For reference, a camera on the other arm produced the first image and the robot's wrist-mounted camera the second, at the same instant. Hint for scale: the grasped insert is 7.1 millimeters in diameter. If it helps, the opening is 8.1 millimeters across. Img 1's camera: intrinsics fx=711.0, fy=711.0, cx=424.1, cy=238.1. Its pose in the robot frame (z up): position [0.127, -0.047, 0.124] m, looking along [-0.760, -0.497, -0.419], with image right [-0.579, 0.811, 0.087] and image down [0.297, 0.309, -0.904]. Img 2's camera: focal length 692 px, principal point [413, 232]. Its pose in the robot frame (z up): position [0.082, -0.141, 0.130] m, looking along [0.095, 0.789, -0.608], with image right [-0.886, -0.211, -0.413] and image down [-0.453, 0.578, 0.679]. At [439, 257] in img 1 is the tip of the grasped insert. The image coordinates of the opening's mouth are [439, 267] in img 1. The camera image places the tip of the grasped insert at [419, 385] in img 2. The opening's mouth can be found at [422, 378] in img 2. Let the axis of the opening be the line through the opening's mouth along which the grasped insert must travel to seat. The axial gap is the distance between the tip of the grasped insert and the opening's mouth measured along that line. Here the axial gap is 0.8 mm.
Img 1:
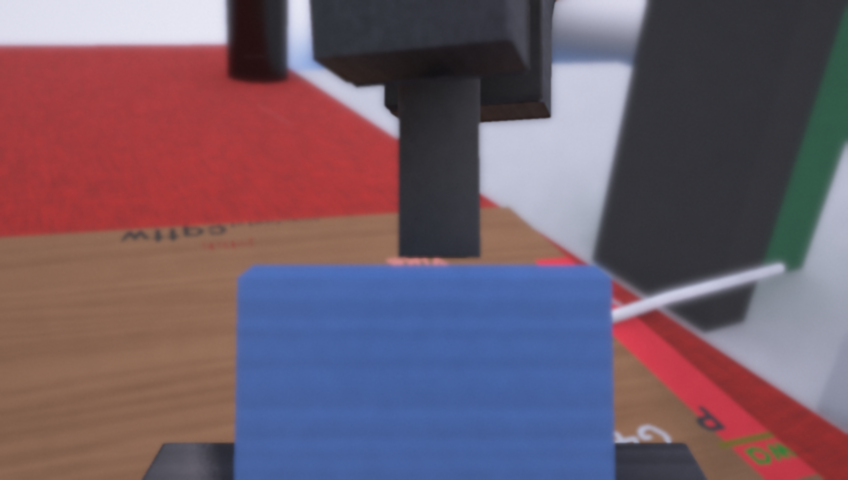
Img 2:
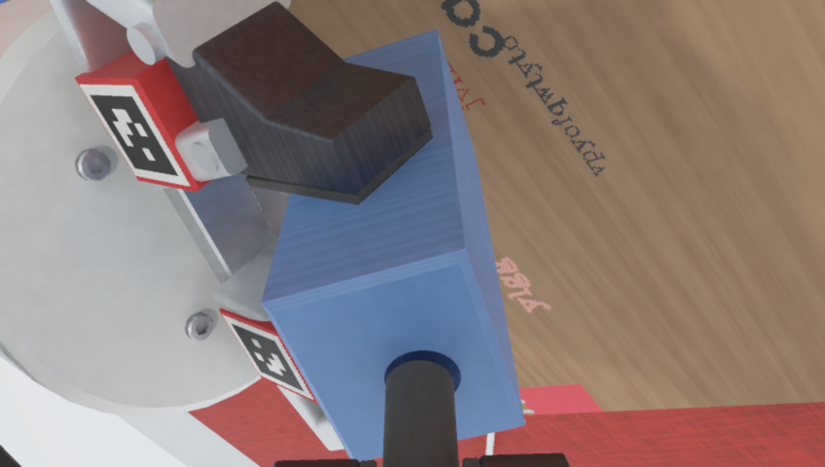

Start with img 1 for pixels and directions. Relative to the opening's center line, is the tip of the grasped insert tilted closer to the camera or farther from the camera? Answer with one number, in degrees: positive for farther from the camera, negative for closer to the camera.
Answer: 0

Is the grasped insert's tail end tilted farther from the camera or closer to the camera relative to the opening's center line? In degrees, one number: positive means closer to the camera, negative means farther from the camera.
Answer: 0

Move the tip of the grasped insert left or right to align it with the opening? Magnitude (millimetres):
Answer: 0.0 mm

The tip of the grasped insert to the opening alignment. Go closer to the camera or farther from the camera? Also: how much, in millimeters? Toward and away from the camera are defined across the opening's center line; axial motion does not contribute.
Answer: Farther, 0.3 mm

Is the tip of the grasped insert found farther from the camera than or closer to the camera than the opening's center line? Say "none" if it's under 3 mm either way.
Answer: none
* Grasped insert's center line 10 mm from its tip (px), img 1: [439, 141]
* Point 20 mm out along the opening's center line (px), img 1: [439, 37]
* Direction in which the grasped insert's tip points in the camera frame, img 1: [0.00, 1.00, -0.05]
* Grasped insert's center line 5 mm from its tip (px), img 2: [420, 422]
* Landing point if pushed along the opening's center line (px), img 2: [419, 379]
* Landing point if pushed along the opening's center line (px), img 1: [439, 267]
